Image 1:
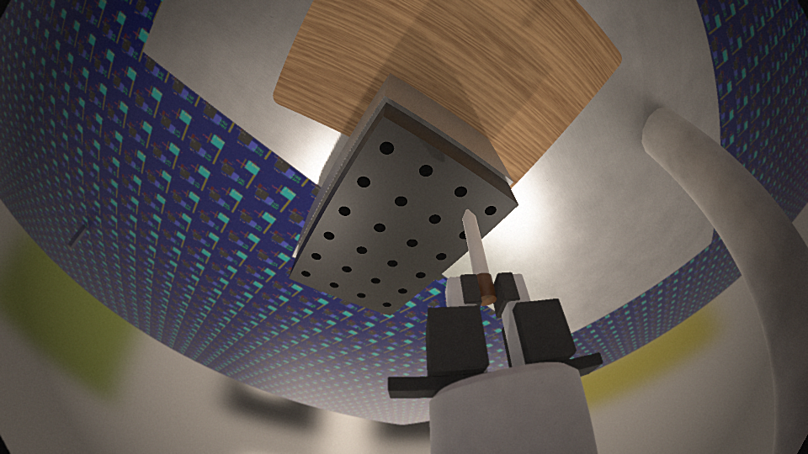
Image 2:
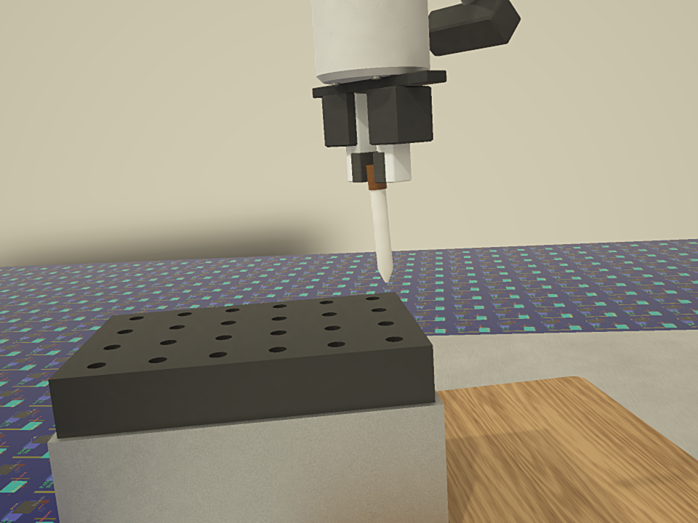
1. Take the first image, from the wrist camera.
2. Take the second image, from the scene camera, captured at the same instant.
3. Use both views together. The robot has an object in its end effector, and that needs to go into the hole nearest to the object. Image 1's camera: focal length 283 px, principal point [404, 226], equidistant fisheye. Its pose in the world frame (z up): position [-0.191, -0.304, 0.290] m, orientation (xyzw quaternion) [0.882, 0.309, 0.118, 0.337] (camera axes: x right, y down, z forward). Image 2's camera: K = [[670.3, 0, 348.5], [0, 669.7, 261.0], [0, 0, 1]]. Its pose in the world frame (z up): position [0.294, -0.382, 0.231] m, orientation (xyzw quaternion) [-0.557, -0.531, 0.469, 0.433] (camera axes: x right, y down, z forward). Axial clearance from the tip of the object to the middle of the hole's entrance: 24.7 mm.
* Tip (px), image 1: [467, 210]
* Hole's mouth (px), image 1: [460, 191]
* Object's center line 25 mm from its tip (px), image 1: [473, 238]
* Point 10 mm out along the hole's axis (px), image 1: [462, 199]
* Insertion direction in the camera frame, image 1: [0.00, -0.67, 0.75]
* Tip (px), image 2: [386, 281]
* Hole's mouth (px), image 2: [385, 323]
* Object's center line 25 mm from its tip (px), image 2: [382, 240]
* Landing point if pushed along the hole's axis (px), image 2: [389, 322]
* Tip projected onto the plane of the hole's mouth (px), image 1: [461, 189]

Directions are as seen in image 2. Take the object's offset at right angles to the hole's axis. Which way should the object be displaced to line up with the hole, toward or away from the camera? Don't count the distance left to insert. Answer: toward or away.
toward

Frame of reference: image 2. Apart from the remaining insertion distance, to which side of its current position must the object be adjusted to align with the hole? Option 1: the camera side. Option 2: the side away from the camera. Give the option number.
1

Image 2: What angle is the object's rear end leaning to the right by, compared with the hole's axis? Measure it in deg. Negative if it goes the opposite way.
-2

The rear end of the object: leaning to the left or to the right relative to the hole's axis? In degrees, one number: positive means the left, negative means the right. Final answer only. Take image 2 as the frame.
2

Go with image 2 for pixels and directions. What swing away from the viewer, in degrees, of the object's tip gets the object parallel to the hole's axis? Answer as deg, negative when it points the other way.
-2

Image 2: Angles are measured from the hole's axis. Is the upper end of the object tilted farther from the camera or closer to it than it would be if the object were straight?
closer
